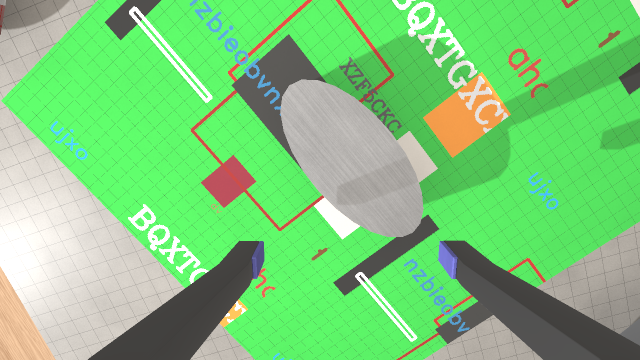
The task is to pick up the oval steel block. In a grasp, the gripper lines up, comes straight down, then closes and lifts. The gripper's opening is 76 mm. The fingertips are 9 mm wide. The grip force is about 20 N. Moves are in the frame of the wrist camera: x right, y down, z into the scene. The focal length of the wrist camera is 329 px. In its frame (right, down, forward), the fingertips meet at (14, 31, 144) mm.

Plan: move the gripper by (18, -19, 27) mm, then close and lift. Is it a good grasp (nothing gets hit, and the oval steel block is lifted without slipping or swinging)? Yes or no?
No

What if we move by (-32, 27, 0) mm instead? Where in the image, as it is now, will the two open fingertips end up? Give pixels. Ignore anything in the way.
(191, 312) and (364, 312)

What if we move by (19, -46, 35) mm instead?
(310, 152) and (451, 150)

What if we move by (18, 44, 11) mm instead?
(306, 338) and (468, 339)

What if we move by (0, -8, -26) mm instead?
(252, 242) and (464, 242)
